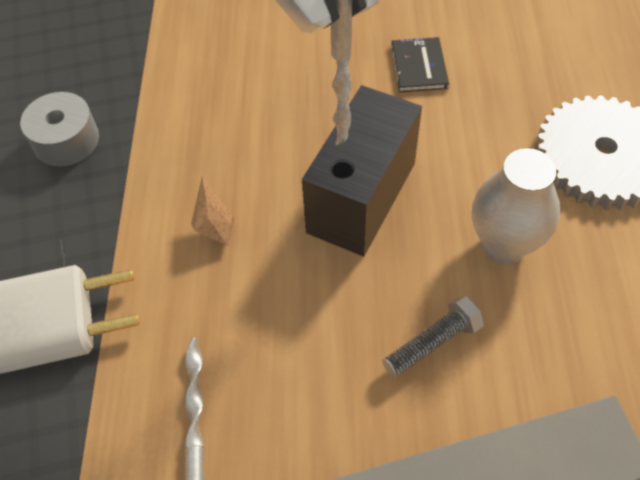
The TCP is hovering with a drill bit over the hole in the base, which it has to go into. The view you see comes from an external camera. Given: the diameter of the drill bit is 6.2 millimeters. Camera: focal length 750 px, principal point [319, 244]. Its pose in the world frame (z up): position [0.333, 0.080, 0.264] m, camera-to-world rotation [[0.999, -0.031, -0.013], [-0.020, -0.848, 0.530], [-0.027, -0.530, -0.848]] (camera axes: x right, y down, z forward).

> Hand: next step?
It's lined up and straight, so guide it straight in.
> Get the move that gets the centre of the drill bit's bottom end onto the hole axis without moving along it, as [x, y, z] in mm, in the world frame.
[0.2, 0.0, 0.0]
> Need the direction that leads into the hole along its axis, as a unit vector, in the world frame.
[0.00, 0.00, -1.00]
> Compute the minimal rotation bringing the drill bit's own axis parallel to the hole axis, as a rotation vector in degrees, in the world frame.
[0, 0, 0]
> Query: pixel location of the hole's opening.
[342, 168]
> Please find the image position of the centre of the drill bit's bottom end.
[341, 139]
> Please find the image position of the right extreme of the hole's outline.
[352, 168]
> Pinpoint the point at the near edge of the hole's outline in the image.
[342, 177]
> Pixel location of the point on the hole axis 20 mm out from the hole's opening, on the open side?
[342, 132]
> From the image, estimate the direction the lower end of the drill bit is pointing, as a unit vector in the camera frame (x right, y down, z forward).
[0.03, 0.53, 0.85]
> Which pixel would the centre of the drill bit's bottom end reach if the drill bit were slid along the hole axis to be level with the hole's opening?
[341, 168]
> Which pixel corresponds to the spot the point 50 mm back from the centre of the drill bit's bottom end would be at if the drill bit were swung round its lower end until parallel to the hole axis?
[341, 25]
